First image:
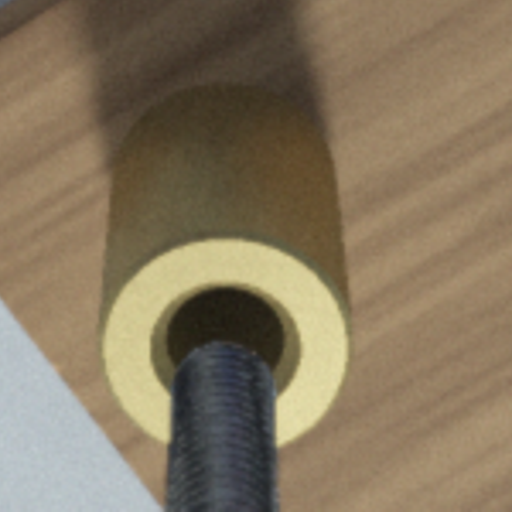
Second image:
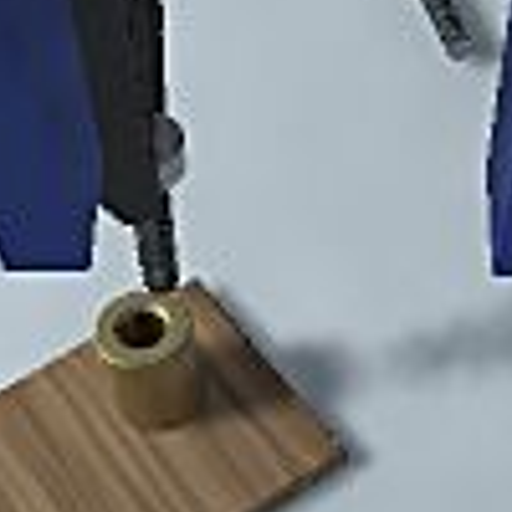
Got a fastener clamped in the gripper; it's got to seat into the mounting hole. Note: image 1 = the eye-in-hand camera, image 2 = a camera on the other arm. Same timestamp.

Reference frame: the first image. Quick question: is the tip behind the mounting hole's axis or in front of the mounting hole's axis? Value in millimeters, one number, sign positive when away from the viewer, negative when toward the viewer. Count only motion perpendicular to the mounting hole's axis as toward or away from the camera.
-4
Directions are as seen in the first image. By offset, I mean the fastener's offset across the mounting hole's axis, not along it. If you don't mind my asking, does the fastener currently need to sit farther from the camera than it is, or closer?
farther
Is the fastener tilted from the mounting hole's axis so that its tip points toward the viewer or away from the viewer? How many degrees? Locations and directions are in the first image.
4° away
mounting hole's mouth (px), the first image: (225, 349)
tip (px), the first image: (223, 389)
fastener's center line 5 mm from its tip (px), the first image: (222, 450)
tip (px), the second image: (160, 281)
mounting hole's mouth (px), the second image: (142, 326)
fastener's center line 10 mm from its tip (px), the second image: (154, 230)
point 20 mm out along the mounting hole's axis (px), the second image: (115, 229)
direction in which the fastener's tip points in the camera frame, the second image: [-0.02, 0.67, 0.74]
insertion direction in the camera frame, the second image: [0.05, 0.66, 0.75]
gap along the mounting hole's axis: 9 mm
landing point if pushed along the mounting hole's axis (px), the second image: (171, 323)
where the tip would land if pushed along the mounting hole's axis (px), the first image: (222, 281)
